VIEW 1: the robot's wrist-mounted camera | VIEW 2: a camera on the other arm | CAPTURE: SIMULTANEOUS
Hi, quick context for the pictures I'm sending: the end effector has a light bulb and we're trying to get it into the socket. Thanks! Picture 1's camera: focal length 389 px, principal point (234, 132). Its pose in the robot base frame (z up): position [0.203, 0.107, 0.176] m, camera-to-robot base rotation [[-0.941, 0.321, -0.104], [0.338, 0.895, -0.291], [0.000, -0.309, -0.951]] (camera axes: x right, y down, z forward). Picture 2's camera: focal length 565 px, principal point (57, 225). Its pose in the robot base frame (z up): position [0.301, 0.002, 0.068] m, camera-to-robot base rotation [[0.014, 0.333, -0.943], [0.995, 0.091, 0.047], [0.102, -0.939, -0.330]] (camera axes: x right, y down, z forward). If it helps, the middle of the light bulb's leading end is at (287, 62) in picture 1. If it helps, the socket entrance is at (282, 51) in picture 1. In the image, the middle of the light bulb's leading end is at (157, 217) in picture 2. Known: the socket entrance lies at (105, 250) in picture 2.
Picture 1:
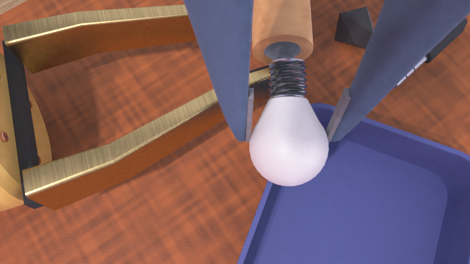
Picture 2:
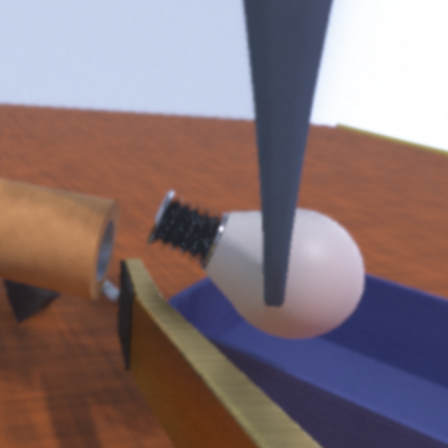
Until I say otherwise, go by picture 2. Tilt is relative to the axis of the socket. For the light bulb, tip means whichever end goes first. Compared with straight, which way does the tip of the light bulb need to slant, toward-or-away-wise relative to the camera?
Away from the camera
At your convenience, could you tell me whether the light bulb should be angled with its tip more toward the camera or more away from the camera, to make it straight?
Away
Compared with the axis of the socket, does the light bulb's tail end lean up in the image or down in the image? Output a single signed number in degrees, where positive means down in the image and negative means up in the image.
11.7
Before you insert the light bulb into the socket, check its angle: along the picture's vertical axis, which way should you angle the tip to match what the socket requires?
Down
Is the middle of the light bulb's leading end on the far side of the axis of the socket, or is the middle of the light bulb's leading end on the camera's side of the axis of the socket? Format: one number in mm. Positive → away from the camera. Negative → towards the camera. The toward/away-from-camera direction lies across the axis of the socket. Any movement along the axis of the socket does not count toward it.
-4
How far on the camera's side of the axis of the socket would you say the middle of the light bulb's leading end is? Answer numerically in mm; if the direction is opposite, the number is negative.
4
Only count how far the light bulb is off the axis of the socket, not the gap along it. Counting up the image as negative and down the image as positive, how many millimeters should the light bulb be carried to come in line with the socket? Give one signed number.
+12 mm
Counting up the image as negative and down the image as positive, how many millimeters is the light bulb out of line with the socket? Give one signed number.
-12 mm
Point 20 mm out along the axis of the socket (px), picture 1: (284, 88)
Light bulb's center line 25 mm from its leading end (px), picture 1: (288, 118)
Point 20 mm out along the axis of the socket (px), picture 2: (174, 265)
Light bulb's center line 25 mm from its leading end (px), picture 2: (245, 253)
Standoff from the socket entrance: 13 mm
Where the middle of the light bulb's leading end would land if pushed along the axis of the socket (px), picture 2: (111, 208)
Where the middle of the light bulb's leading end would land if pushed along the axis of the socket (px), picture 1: (286, 36)
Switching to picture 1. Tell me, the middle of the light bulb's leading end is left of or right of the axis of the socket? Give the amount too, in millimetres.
2 mm right
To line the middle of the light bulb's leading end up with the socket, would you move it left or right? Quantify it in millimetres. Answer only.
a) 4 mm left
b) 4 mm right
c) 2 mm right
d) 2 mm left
d
